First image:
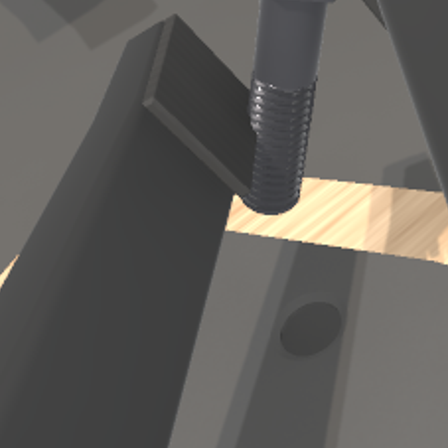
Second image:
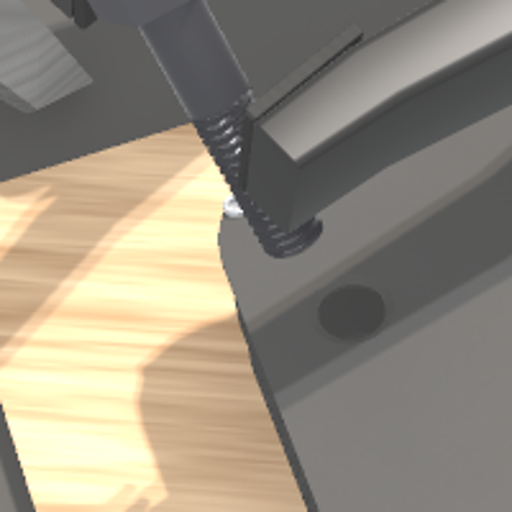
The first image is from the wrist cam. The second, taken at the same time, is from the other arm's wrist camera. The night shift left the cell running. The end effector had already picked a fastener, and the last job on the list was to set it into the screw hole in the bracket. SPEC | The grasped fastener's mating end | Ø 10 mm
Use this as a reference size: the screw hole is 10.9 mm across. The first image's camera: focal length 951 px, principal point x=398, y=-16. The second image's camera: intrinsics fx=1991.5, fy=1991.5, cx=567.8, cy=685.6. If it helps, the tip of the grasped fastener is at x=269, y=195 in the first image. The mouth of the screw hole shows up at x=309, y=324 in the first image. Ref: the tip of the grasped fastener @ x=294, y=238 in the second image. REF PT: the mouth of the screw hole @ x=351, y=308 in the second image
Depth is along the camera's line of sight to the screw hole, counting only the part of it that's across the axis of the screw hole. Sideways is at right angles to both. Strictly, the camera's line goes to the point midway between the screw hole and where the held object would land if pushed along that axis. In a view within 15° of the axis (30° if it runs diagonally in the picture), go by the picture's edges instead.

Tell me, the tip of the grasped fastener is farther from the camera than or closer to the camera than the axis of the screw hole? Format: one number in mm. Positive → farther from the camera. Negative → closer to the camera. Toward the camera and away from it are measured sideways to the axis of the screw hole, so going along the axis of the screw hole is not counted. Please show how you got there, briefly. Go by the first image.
The first image: bottom at x=269, y=195, screw hole at x=309, y=324
The second image: bottom at x=294, y=238, screw hole at x=351, y=308
Let g be the gap along the axis, d the offset away from the first image's camera, and s the offset to the right in the first image
s ≈ 3.3 mm
In the first image it looks 20.8 mm out along the axis: 0.69 g + 0.73 d - 0.01 s = 20.8
In the second image it looks 11.5 mm out along the axis: 0.6 g - 0.67 d + 0.44 s = 11.5
Solving: g = 23.7 mm, d = 6.2 mm
So: 6.2
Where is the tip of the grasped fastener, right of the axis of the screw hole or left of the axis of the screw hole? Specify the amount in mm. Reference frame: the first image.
3.3 mm right
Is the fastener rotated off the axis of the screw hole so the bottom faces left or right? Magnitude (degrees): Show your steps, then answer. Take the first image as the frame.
Bottom at x=269, y=195
30 mm back along its center line: x=288, y=43
If it were straight, that would be at x=201, y=51
The difference has a component of 81.4 px right
At about 6.88 px/mm, that's 81.4 / 6.88 = 11.8 mm
Its rear end leans asin(11.8 / 30) = 23° that way, so its bottom points left
So: 23° left
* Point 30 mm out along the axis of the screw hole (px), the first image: x=247, y=200
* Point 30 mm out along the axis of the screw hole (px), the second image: x=326, y=186
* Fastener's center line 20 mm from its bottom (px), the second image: x=234, y=127
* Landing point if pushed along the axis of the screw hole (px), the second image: x=316, y=332
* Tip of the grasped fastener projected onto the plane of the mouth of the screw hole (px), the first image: x=315, y=291
